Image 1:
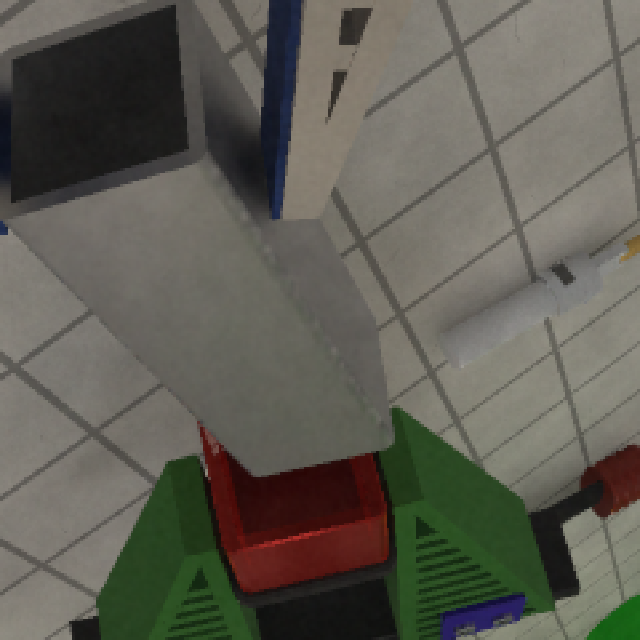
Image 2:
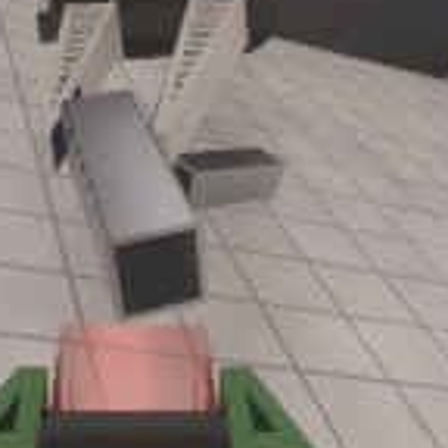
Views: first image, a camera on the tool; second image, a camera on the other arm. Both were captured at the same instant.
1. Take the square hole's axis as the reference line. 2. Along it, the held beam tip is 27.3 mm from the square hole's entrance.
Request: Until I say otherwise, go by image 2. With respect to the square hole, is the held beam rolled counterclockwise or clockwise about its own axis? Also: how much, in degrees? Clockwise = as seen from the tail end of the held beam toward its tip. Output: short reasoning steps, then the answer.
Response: Across its tip, its midline runs from (110, 284) to (206, 262)
Matched to the square hole, that would run from (110, 279) to (206, 266)
So it's rolled about 6° clockwise
Answer: Clockwise, 6°

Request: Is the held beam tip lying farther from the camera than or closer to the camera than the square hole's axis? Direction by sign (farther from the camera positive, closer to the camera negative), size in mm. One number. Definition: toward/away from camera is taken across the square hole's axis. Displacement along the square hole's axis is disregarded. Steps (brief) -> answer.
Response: Image 2: tip at (158, 272), square hole at (133, 383)
Image 1: tip at (313, 394), square hole at (289, 460)
Let g be the gap along the axis, d the offset away from image 2's camera, and s the offset to the right in image 2
s ≈ 5.2 mm
In image 2 it looks 20.4 mm out along the axis: 0.66 g - 0.75 d + 0.02 s = 20.4
In image 1 it looks 7.9 mm out along the axis: 0.4 g + 0.92 d - 0.02 s = 7.9
Solving: g = 27.2 mm, d = -3.1 mm
Answer: -3.1

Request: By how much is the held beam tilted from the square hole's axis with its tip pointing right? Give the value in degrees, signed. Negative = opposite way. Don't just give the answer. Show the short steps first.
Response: Tip at (158, 272)
50 mm back along its center line: (112, 158)
If it were straight, that would be at (153, 155)
The difference has a component of 41.5 px left
At about 3.91 px/mm, that's 41.5 / 3.91 = 10.6 mm
Its tail end leans asin(10.6 / 50) = 12° that way, so its tip points right
Answer: +12

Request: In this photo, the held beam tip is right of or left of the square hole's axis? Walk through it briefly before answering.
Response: Tip at (158, 272), square hole at (133, 383)
Gap along the axis ≈ 27.3 mm
Pushed straight in, it lands at (163, 367)
Its miss has a component of 29.7 px right
Scale that way ≈ 5.75 px/mm
Offset = 29.7 / 5.75 = 5.2 mm
Answer: Right

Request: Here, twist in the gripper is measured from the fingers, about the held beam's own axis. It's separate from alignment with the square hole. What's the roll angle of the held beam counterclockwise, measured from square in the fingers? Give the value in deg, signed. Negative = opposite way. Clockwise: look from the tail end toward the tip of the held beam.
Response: 0
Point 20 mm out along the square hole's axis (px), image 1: (276, 405)
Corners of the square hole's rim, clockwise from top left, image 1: (212, 417), (338, 387), (369, 505), (237, 536)
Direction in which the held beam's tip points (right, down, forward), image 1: [0.38, 0.42, 0.82]
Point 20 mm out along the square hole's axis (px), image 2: (133, 309)
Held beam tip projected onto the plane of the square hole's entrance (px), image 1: (326, 471)

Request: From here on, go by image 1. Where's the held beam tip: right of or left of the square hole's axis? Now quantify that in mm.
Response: Right, 5.2 mm

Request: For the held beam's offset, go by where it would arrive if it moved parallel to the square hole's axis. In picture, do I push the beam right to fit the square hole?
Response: No
